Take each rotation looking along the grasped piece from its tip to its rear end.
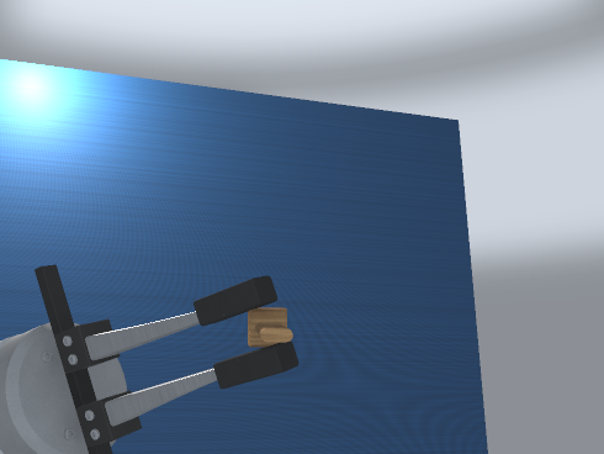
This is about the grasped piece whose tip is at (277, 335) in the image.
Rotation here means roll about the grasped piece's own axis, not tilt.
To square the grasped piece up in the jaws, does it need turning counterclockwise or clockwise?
Counterclockwise
